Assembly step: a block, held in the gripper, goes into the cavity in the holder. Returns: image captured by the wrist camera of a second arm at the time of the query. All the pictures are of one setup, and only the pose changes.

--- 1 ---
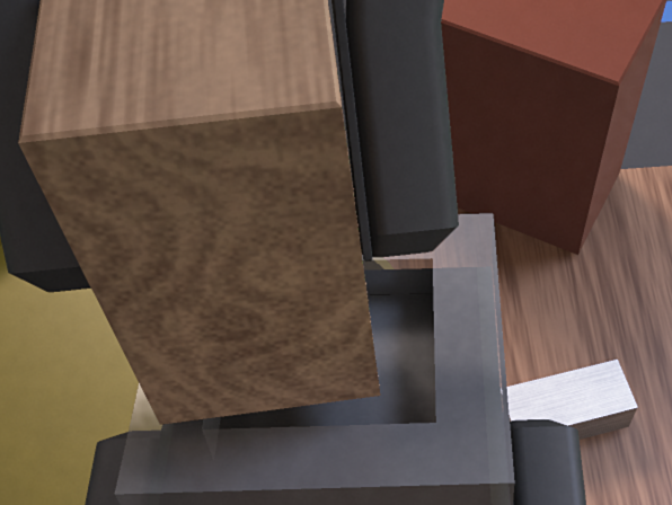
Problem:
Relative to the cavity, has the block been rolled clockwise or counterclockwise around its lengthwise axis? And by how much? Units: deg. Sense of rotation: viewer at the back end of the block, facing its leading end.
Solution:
counterclockwise, 7 degrees
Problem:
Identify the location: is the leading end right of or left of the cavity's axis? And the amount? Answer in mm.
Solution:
left, 5 mm
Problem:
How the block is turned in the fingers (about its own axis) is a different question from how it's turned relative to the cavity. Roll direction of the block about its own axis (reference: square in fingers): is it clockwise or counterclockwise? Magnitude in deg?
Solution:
0 degrees
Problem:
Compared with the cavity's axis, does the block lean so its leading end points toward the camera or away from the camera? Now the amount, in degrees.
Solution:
away, 3 degrees
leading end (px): [267, 326]
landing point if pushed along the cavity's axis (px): [270, 340]

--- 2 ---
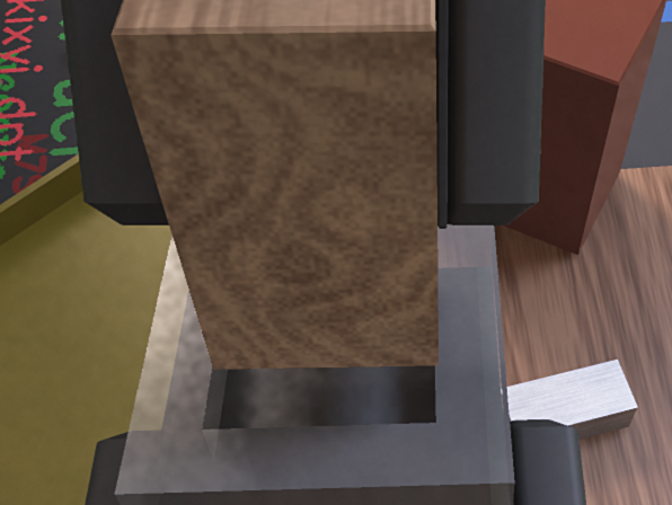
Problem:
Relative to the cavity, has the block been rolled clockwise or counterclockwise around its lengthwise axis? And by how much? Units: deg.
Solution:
0 degrees
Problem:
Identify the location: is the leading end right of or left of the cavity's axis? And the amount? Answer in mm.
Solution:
right, 1 mm
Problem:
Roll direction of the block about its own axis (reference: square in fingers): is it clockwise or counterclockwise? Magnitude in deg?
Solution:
0 degrees
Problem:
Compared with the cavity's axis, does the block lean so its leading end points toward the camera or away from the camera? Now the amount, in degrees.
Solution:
0 degrees
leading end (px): [332, 289]
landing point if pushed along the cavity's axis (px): [337, 324]
